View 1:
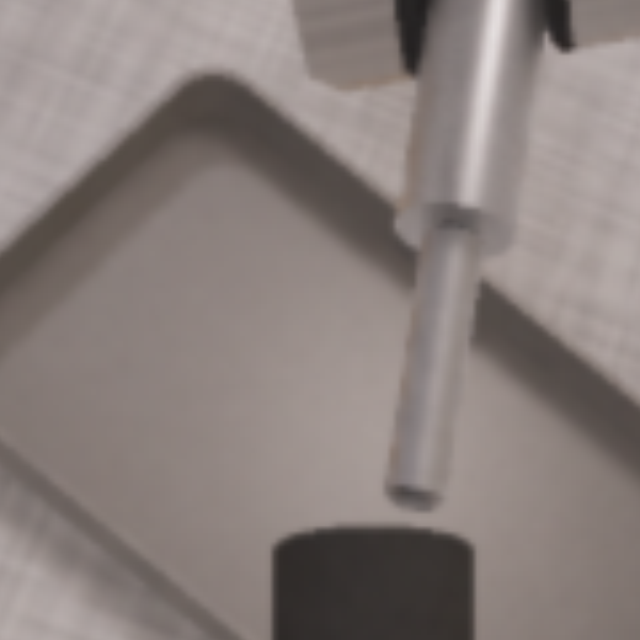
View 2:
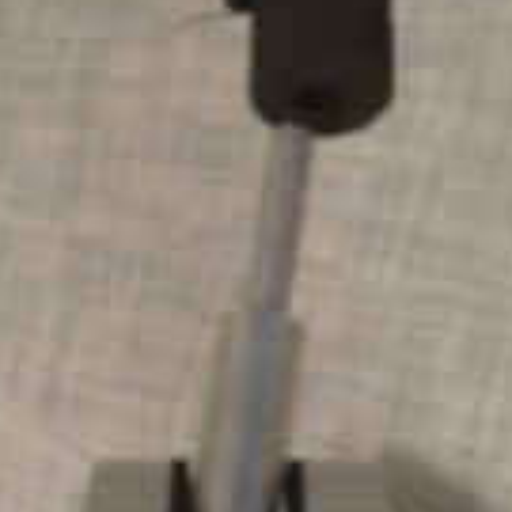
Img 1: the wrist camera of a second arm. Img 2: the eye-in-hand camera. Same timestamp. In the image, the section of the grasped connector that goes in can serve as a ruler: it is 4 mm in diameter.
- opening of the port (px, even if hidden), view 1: [373, 546]
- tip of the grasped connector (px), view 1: [413, 505]
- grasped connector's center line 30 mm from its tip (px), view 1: [481, 55]
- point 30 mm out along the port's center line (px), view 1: [373, 86]
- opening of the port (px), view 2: [321, 99]
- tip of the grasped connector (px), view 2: [293, 132]
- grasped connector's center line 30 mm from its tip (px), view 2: [241, 461]
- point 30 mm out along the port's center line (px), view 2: [322, 428]
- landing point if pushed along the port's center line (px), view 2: [293, 104]
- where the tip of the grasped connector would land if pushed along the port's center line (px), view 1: [413, 546]

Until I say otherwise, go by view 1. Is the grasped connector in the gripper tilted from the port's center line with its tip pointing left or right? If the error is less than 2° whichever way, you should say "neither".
left
